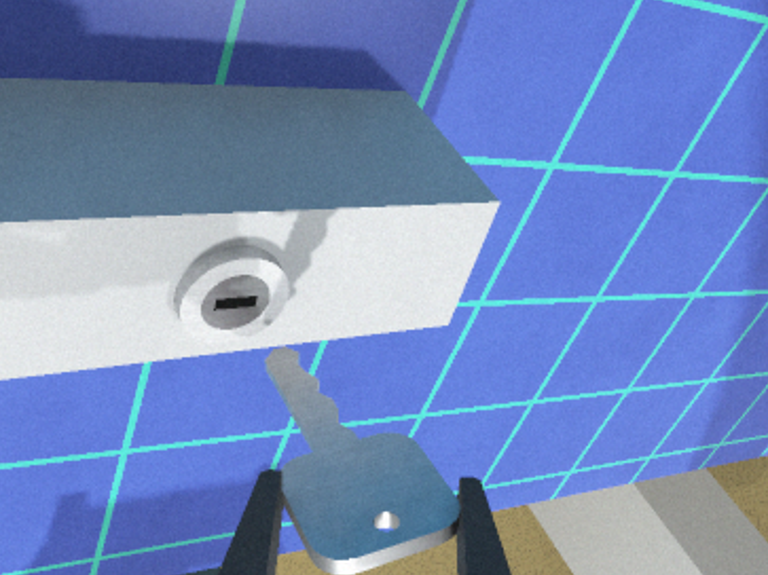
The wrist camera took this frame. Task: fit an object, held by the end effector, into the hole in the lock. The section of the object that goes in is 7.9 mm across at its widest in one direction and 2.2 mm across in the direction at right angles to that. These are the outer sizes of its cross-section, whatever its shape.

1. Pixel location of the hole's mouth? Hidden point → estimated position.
(235, 302)

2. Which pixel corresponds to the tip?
(279, 352)

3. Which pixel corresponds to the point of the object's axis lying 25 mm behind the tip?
(323, 425)

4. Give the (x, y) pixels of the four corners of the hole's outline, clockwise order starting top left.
(215, 299), (257, 295), (255, 306), (213, 310)

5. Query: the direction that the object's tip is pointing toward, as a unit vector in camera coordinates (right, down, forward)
[-0.42, -0.50, 0.76]

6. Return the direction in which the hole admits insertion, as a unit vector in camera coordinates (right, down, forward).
[-0.44, -0.67, 0.60]

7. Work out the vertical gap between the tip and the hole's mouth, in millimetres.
5

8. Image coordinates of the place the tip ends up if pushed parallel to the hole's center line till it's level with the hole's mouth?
(270, 334)

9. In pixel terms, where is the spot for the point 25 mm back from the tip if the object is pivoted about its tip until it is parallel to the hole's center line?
(328, 446)

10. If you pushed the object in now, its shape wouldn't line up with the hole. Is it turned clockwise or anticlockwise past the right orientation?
It's turned anticlockwise past it.

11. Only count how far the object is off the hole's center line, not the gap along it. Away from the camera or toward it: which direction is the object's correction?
Toward the camera.

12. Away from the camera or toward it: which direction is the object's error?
Away from the camera.

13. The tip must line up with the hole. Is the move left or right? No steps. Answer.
left

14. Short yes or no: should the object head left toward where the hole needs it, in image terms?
Yes

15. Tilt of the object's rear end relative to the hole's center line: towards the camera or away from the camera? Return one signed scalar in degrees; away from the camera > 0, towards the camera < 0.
-13

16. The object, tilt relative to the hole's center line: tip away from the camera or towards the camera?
away
